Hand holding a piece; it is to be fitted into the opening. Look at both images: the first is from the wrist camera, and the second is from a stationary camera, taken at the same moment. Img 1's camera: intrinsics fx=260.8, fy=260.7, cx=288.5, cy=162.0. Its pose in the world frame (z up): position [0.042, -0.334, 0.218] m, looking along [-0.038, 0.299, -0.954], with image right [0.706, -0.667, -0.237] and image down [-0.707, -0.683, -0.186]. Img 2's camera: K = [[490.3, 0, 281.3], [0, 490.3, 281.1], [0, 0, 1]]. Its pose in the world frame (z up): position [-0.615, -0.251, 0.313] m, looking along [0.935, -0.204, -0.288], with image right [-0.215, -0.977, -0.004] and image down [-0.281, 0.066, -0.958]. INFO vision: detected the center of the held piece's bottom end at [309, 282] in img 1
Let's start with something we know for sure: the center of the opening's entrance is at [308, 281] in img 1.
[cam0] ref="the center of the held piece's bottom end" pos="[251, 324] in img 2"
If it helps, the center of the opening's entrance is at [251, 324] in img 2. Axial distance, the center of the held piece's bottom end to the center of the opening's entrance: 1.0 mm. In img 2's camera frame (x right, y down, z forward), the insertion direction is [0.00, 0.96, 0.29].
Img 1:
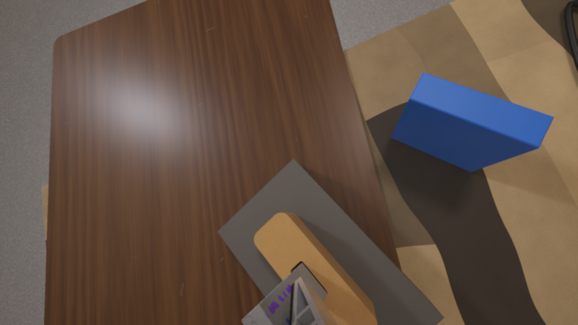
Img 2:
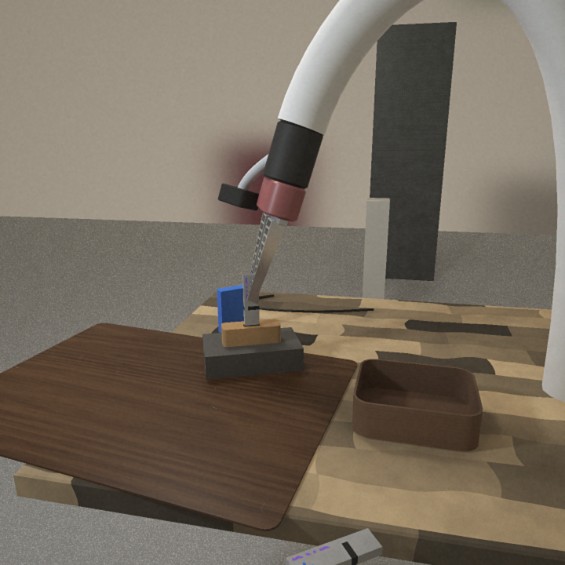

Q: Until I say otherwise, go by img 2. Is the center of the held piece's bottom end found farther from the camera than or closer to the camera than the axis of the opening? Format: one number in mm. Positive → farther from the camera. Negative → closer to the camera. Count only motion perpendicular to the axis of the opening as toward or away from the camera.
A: 0.5
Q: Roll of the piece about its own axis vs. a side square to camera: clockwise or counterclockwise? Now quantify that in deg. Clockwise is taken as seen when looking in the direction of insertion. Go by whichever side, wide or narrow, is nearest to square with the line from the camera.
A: Can't tell exactly from this view: somewhere between 20° clockwise and 11° counterclockwise. A closer look or another angle would help.
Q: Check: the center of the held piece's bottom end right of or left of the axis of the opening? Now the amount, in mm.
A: Right, 0.4 mm
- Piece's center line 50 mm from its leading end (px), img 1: [287, 316]
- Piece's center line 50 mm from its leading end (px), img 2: [250, 288]
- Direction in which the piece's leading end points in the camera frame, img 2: [0.00, 0.96, 0.29]
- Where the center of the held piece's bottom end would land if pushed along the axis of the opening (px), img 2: [251, 324]
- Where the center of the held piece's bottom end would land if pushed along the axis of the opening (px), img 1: [309, 281]
